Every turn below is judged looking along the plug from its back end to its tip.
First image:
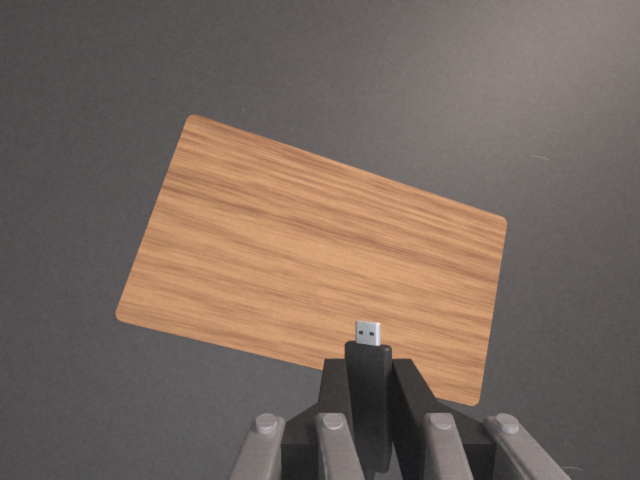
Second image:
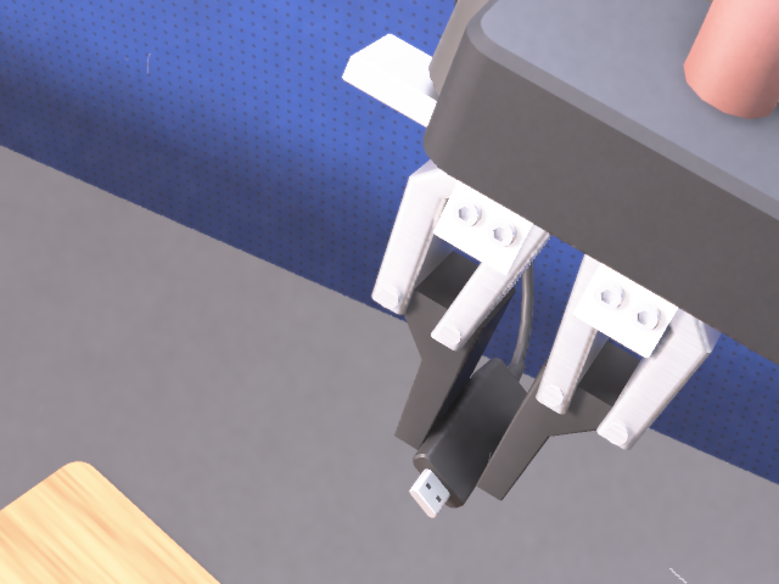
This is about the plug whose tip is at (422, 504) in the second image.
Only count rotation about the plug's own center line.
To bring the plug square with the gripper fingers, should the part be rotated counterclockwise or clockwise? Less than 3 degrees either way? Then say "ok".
Clockwise

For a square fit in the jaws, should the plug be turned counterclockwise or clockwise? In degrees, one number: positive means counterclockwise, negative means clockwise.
-30.2
